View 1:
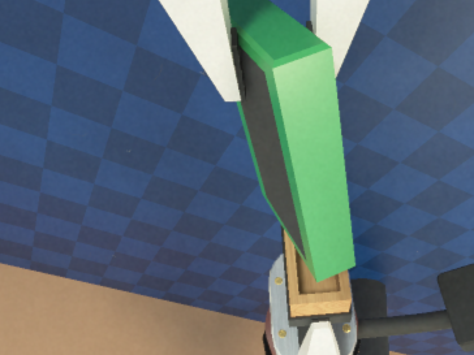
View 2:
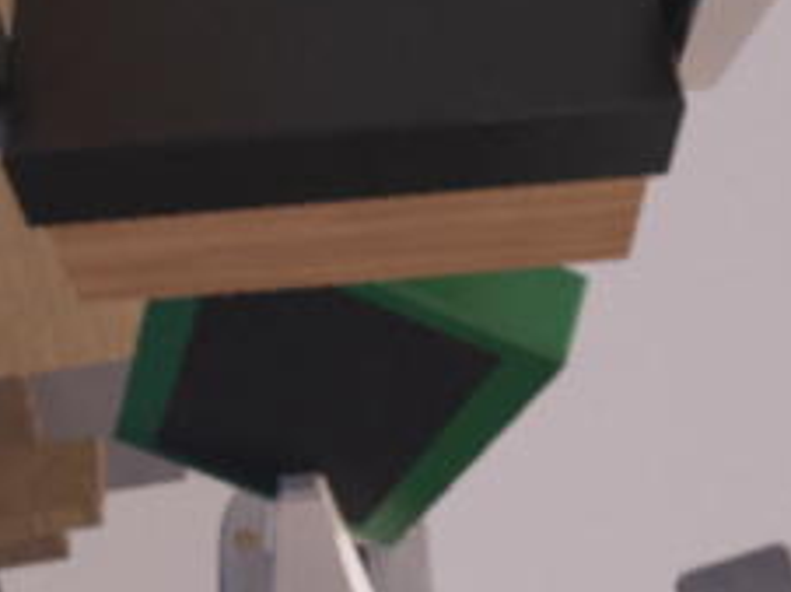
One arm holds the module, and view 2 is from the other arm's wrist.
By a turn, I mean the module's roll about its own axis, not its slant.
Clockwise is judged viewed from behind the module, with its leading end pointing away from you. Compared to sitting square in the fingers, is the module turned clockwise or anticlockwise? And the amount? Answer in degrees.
19° anticlockwise

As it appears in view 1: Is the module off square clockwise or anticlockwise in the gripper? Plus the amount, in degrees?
19° anticlockwise

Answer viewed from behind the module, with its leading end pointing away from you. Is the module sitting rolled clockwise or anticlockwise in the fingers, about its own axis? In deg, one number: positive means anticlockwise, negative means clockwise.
19

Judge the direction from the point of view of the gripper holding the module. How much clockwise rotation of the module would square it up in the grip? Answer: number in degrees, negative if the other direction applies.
19
